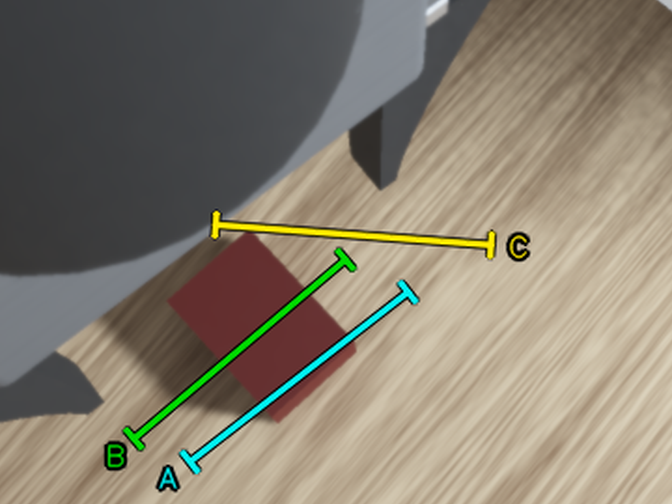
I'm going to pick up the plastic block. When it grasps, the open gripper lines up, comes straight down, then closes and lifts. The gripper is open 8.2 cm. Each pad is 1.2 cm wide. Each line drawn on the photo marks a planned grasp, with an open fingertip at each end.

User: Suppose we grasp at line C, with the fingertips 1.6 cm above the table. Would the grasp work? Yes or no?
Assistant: No
